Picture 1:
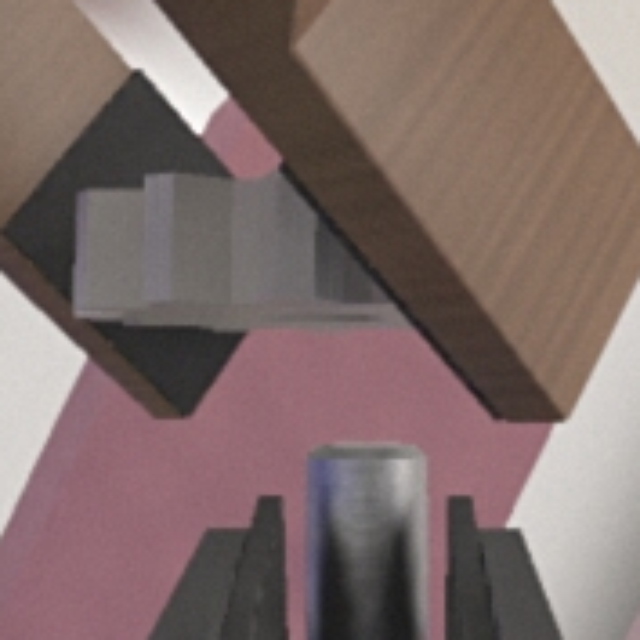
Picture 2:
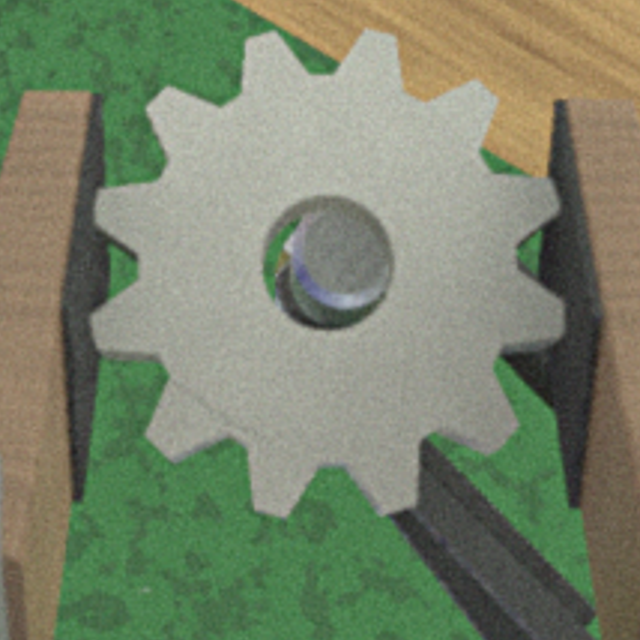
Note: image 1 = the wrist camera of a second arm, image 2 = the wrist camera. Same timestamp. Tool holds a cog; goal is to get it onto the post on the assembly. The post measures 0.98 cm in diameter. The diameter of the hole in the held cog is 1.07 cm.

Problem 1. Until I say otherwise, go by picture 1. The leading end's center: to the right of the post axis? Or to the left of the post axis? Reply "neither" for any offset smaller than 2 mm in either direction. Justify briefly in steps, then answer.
Leading end at [315, 318], post at [366, 444]
Gap along the axis ≈ 10.0 mm
Pushed straight on, it lands at [315, 445]
Its miss has a component of 50.6 px left
Scale that way ≈ 12.61 px/mm
Offset = 50.6 / 12.61 = 4.0 mm
=> Left
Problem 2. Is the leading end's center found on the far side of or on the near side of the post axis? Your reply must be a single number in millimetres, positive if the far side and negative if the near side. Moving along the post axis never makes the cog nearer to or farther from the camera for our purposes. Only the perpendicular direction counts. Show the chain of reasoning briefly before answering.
Leading end at [315, 318], post at [366, 444]
Gap along the axis ≈ 10.0 mm
Pushed straight on, it lands at [315, 445]
Its miss has a component of 0.3 px to the near side
Scale that way ≈ 0.33 px/mm
Offset = 0.3 / 0.33 = 0.9 mm
=> -0.9
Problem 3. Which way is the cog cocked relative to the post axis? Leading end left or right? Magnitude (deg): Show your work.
Leading end at [315, 318]
10 mm back along its center line: [316, 193]
If it were straight, that would be at [316, 193]
The difference has a component of 0.0 px left
At about 12.46 px/mm, that's 0.0 / 12.46 = 0.0 mm
Its back end leans asin(0.0 / 10) = 0° that way
=> 0 degrees
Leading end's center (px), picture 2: [325, 276]
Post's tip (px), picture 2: [345, 250]
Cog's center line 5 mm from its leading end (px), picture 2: [326, 268]
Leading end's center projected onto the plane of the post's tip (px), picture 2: [322, 291]
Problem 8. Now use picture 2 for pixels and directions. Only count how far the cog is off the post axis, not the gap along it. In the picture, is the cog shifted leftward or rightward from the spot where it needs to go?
It's shifted leftward.
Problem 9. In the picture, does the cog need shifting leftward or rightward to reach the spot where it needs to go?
It needs shifting rightward.
